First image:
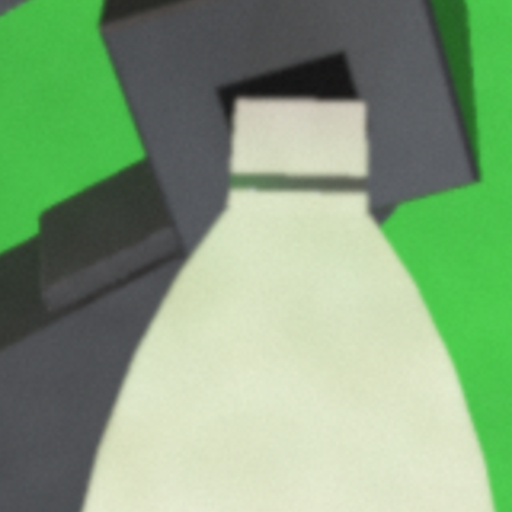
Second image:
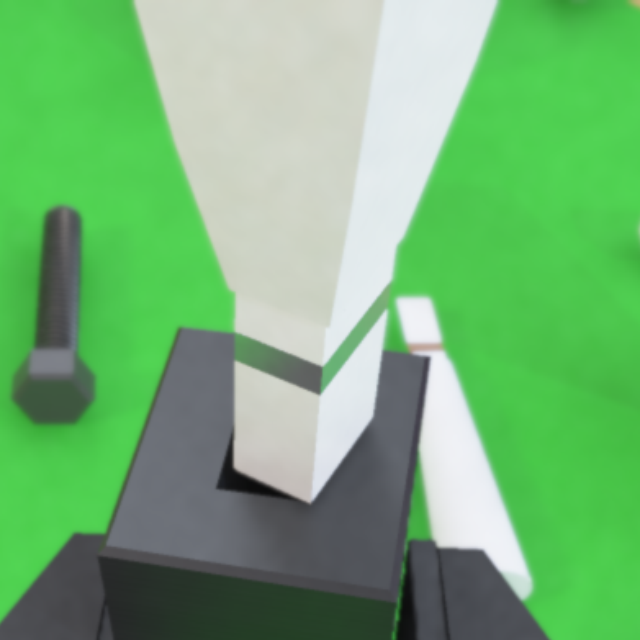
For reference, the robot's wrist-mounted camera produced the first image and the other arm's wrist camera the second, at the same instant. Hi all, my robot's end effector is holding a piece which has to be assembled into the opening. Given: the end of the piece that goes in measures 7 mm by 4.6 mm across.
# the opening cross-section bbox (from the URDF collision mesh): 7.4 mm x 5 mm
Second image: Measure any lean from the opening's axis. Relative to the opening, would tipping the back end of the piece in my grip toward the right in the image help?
No

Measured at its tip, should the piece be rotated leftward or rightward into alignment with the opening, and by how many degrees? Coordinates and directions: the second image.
Rightward, 2°

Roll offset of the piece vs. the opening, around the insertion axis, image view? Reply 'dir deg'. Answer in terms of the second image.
cw 19

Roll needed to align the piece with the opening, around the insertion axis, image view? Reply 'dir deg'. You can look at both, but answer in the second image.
ccw 19

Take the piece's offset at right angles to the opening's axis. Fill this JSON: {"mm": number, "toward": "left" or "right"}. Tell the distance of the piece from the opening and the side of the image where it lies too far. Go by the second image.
{"mm": 2, "toward": "right"}

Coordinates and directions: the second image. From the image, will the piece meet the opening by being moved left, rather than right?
Yes

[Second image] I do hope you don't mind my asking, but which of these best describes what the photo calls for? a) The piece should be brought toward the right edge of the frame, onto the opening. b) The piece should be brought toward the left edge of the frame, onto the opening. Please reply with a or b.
b
